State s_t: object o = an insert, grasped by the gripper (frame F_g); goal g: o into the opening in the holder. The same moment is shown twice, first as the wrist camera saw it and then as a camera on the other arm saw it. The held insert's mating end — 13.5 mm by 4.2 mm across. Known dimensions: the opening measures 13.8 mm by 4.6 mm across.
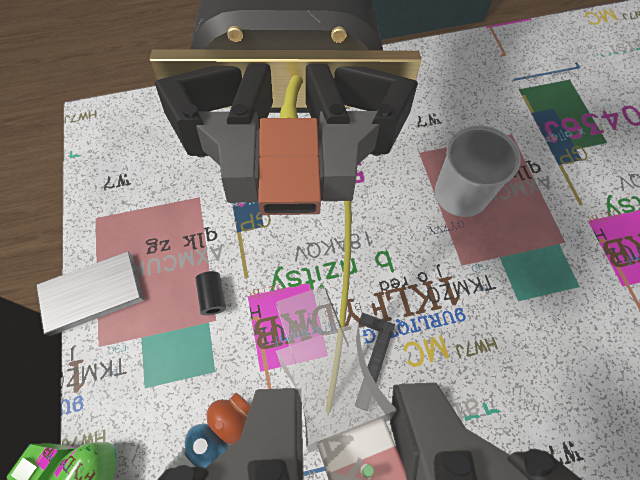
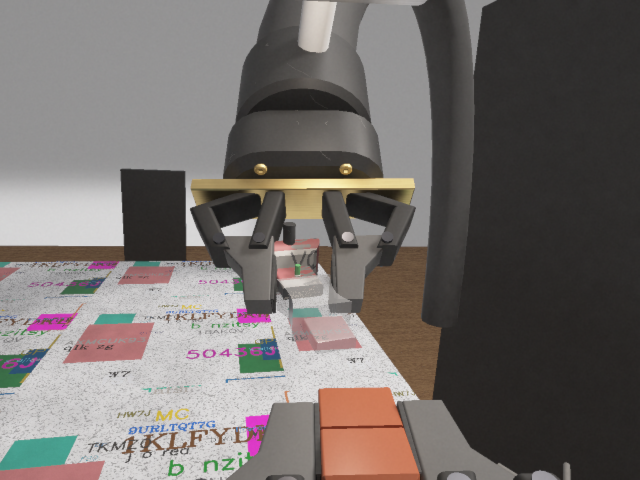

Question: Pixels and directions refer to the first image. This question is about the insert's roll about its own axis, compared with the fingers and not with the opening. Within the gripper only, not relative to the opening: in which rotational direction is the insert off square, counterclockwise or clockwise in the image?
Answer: Counterclockwise

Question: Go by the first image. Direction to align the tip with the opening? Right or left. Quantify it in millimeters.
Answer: left, 2.5 mm

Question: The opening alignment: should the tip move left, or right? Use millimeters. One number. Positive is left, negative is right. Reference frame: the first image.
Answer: 2.5

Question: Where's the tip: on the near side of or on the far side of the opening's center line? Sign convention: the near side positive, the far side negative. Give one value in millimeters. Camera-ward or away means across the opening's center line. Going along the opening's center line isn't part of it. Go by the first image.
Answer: 2.3

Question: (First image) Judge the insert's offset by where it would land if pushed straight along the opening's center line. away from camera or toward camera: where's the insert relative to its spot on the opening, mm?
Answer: toward camera, 2.3 mm

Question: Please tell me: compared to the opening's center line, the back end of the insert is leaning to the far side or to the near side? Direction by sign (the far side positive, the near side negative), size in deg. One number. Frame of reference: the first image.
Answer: -10

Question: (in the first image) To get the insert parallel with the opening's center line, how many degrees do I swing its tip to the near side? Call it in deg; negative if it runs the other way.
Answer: 10

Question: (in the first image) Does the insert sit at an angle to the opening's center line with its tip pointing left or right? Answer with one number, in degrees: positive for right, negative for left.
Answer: -17

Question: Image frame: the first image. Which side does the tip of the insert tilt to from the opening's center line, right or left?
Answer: left
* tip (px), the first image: (300, 296)
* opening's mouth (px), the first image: (290, 208)
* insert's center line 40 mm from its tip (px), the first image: (359, 456)
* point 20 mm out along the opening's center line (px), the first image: (291, 274)
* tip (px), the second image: (336, 345)
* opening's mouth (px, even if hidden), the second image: (354, 403)
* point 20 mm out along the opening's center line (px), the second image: (346, 363)
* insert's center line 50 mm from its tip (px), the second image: (292, 274)
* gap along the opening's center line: 27.0 mm
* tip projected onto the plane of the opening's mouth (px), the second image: (344, 395)
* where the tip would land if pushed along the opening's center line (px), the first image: (298, 204)

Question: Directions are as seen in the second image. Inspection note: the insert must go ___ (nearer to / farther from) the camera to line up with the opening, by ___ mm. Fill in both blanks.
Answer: Farther from, 2.6 mm

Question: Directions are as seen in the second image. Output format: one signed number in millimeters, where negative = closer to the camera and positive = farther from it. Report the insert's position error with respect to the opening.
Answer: -2.6

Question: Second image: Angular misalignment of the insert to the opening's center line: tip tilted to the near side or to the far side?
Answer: far side

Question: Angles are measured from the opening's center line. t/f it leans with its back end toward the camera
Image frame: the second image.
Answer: true

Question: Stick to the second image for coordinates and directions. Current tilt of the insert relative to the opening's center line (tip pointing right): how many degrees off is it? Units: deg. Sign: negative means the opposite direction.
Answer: 15

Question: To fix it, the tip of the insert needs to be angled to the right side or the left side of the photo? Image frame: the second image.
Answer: It needs to be angled to the left side.
